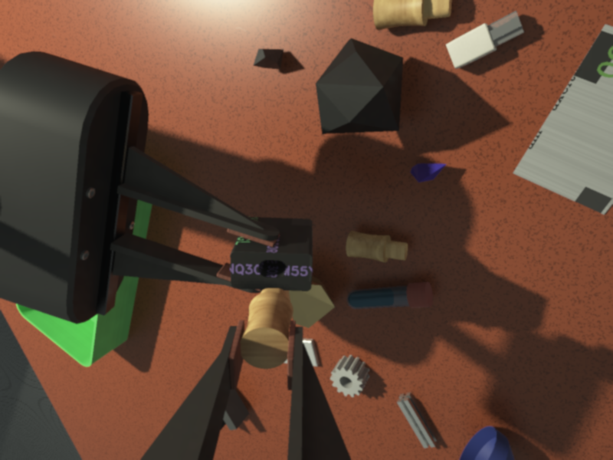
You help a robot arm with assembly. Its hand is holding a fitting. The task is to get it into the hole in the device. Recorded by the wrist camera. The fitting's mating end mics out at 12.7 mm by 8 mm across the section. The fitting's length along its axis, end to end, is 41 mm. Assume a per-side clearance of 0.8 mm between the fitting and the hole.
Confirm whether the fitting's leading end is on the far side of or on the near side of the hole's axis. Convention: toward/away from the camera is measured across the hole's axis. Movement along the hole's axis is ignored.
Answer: Far side
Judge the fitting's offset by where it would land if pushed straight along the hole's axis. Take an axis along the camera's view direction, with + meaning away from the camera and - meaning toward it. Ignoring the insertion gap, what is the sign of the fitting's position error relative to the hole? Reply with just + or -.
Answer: +
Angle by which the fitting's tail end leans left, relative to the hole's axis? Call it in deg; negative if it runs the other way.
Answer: 0
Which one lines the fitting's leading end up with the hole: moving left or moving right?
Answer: Left
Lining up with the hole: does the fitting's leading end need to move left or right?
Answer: Left
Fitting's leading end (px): (273, 295)
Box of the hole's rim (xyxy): [258, 259, 286, 277]
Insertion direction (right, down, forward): [0.01, -0.35, 0.94]
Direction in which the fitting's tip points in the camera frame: [0.01, -0.35, 0.94]
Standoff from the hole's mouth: 13 mm
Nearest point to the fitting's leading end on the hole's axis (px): (270, 281)
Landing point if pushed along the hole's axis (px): (275, 282)
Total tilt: 0 degrees
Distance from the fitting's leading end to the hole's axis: 8 mm
